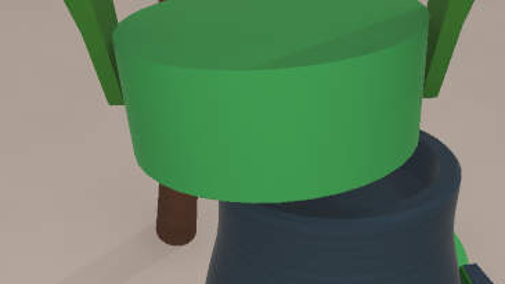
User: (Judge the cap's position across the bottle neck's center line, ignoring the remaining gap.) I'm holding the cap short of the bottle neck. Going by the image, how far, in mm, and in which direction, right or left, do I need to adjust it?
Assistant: 13 mm, right
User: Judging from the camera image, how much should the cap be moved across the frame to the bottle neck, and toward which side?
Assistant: 13 mm toward the right
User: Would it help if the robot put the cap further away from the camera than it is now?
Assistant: Yes
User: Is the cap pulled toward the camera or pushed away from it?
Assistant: pulled
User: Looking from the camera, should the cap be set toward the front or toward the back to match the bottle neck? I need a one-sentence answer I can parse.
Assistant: It should be set toward the back.
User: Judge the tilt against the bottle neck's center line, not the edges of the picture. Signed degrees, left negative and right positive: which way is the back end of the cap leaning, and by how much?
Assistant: -2°
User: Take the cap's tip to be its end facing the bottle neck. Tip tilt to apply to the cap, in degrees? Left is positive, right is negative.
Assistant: +2°
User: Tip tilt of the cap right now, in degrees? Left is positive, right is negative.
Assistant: -2°
